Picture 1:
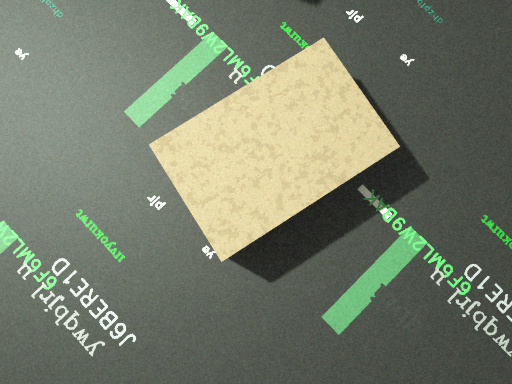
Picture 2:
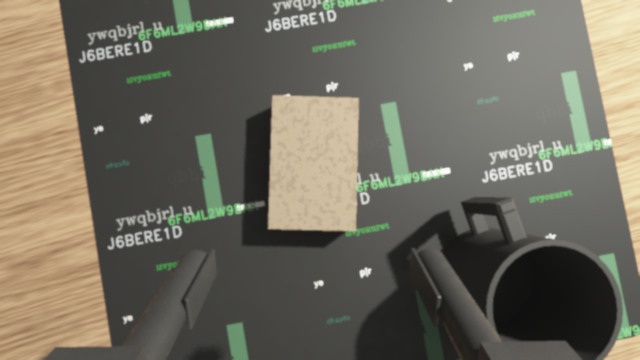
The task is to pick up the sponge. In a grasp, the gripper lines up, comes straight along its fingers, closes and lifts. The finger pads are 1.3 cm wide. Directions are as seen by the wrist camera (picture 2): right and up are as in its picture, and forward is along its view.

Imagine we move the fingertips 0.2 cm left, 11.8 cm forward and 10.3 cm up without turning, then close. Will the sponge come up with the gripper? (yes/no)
no
